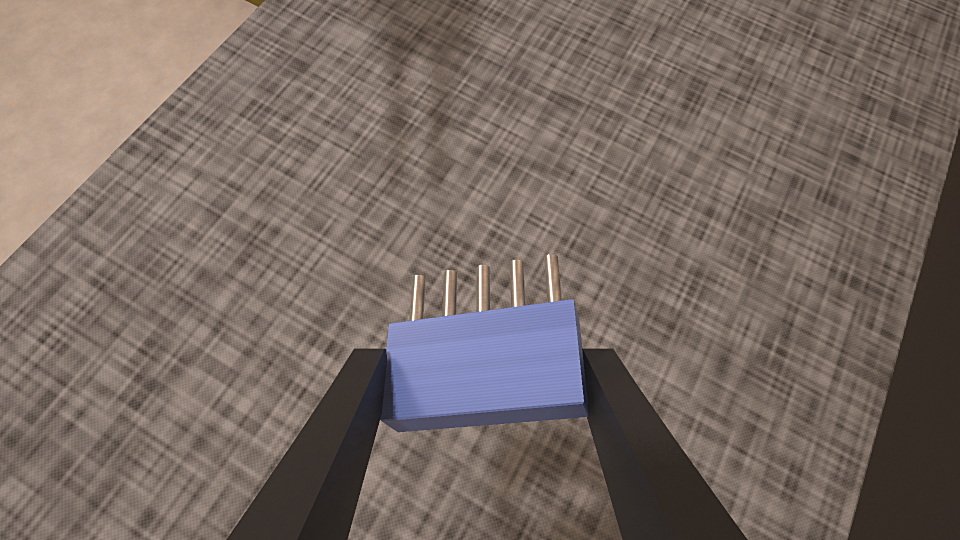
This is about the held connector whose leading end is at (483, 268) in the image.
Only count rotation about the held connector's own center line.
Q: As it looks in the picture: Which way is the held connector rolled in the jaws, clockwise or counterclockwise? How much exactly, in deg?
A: counterclockwise, 16°
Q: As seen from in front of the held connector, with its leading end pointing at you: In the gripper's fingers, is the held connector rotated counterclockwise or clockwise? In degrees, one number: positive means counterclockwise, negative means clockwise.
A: -16
